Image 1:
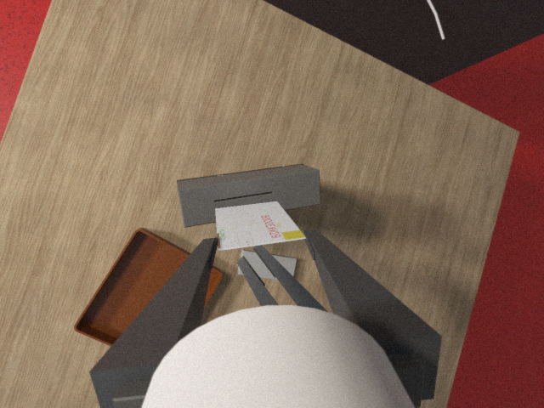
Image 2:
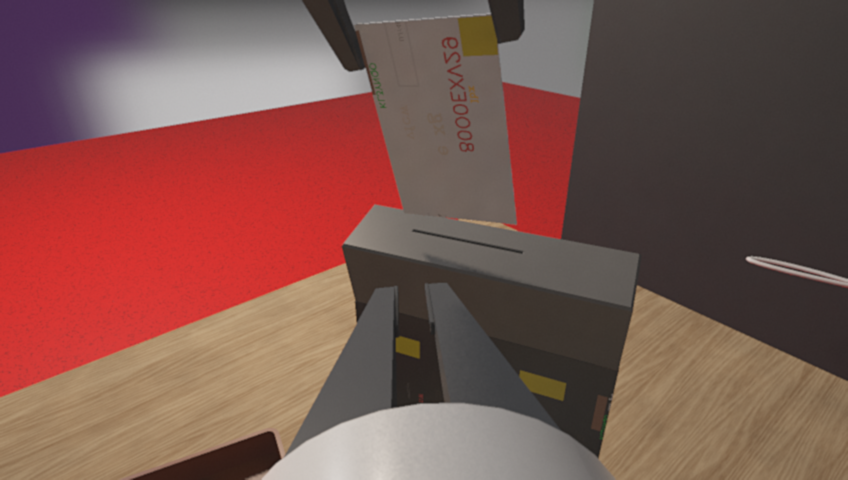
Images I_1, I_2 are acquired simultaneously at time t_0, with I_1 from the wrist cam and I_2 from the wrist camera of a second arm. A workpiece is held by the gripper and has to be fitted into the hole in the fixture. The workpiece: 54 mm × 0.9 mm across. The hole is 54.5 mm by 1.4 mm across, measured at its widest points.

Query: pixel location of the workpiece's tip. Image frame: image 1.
x=246, y=205

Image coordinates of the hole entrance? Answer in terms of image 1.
x=244, y=196

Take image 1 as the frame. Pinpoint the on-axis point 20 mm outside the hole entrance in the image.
x=249, y=202

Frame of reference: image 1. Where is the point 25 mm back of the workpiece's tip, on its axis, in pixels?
x=250, y=213

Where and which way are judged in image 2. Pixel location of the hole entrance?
x=465, y=240

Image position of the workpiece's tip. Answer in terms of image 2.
x=457, y=218

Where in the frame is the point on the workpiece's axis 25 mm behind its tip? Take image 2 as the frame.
x=448, y=170

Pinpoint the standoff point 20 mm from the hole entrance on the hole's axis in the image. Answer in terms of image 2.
x=464, y=206

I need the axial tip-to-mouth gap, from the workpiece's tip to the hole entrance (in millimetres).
16

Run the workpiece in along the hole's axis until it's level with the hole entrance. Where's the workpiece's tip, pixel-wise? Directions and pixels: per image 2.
x=459, y=245

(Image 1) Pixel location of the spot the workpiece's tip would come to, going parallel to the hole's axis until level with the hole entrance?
x=242, y=200

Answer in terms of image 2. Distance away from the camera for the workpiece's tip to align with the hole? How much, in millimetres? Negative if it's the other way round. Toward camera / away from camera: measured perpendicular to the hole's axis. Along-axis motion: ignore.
3

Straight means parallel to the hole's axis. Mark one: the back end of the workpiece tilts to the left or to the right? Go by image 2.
left

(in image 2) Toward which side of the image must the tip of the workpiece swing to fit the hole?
Left

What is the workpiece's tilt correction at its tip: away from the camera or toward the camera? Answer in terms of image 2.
The tip needs 2° away from the camera.

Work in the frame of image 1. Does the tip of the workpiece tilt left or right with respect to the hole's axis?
Right

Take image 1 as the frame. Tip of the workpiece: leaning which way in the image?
Right
